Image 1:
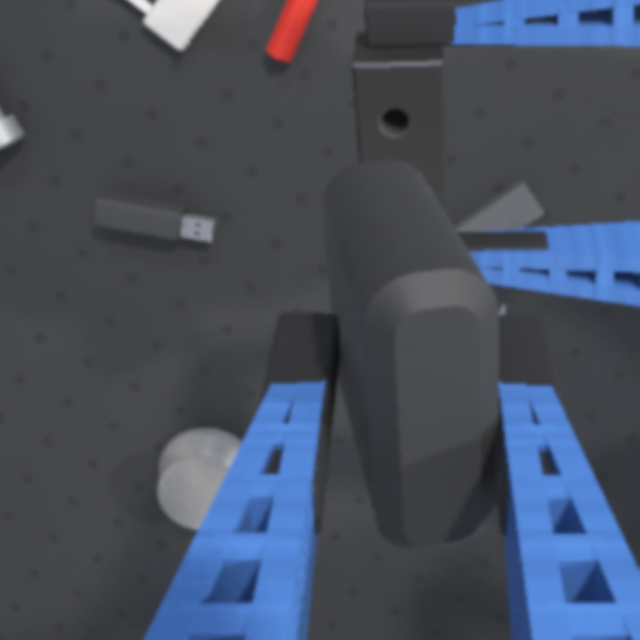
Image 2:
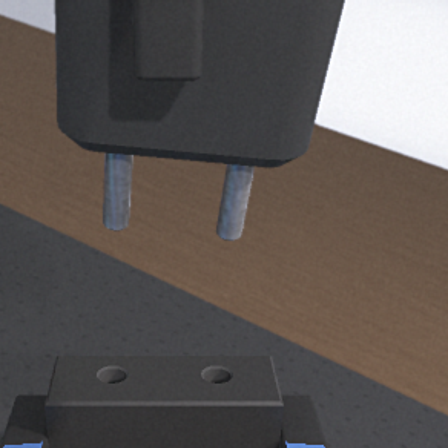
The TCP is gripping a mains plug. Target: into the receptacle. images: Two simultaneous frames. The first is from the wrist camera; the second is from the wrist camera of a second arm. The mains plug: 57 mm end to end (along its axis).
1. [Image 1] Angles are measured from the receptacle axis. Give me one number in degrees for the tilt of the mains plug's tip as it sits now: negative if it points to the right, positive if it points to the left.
+11°
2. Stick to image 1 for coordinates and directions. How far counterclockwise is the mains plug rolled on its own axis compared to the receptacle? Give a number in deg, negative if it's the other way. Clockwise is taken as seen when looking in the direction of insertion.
-1
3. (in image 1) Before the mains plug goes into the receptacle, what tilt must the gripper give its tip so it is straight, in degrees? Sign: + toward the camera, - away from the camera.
+7°
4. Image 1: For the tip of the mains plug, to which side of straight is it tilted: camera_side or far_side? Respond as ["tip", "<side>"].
["tip", "far_side"]
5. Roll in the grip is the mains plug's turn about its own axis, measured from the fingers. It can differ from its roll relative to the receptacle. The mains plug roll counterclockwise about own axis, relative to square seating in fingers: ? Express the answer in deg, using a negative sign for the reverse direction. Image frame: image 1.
3
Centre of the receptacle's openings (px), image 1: (397, 171)
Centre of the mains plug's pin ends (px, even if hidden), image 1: (361, 234)
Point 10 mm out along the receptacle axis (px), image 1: (396, 196)
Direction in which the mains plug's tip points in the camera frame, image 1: [-0.22, -0.43, 0.87]
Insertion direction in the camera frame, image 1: [-0.02, -0.53, 0.85]
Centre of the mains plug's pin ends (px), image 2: (172, 230)
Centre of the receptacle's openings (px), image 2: (164, 374)
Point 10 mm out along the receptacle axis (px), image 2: (164, 326)
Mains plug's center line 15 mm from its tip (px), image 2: (181, 147)
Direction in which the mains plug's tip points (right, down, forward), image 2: [-0.09, 0.70, 0.71]
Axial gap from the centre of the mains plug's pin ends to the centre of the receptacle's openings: 25.6 mm
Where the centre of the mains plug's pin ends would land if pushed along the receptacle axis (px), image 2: (171, 359)
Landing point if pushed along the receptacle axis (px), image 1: (368, 166)
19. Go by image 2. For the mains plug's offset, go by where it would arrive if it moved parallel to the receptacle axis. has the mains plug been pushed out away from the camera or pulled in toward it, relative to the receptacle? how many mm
pushed out away from the camera, 5.2 mm
